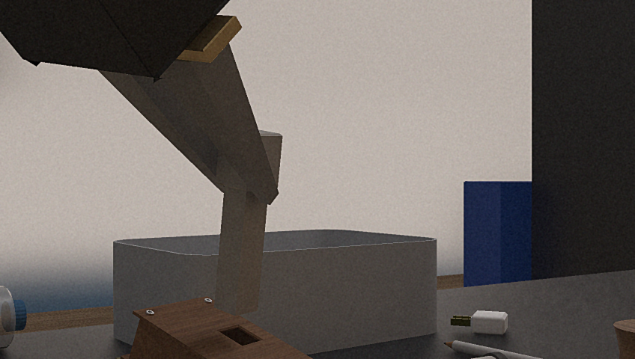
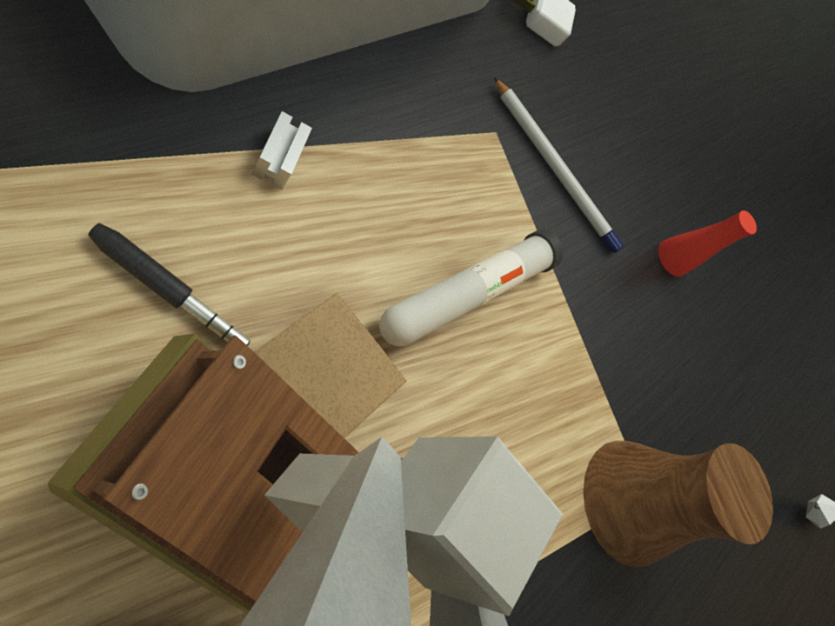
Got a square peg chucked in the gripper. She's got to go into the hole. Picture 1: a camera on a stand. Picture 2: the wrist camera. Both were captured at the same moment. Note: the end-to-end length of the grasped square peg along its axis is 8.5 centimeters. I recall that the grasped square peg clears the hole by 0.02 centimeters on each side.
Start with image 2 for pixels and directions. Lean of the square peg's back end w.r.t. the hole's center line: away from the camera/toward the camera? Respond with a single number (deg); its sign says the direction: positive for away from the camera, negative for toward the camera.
-12
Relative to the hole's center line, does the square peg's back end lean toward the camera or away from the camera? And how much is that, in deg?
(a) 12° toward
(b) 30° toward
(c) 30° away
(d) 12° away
a
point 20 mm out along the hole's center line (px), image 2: (330, 470)
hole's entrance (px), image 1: (240, 334)
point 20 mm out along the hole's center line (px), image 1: (251, 297)
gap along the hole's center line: 14 mm
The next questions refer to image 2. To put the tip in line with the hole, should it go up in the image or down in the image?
up
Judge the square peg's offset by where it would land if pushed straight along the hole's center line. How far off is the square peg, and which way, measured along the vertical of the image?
7 mm toward the bottom
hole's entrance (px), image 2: (289, 464)
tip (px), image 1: (235, 309)
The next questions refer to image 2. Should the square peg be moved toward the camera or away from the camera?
away from the camera
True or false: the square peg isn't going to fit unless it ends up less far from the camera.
False
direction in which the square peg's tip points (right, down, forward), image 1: [-0.10, 0.98, 0.14]
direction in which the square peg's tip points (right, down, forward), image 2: [-0.56, 0.17, 0.81]
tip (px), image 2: (300, 491)
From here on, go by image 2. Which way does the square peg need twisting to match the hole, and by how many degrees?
Counterclockwise, 7°
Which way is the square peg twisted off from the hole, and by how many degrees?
Clockwise, 7°
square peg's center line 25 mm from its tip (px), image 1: (240, 257)
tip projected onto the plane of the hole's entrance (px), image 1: (227, 336)
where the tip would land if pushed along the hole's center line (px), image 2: (271, 485)
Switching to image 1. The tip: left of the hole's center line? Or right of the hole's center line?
left
